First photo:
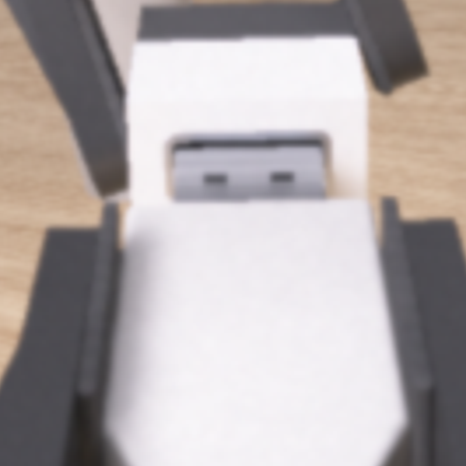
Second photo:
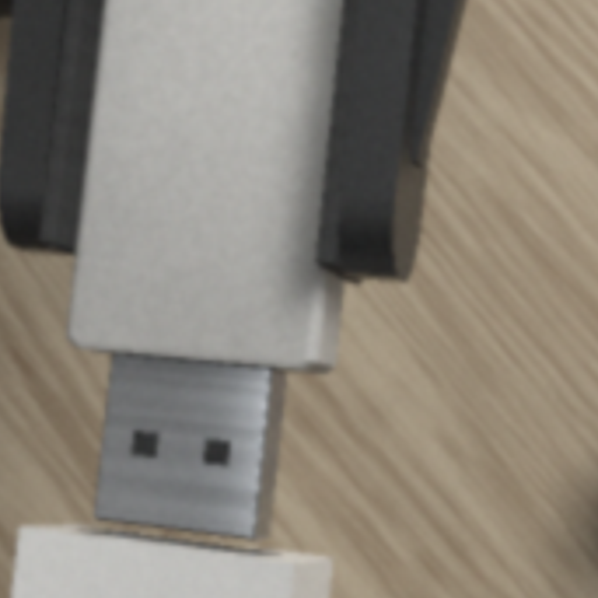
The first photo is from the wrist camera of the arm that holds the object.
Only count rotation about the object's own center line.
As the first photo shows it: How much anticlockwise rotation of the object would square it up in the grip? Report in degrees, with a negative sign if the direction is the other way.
0
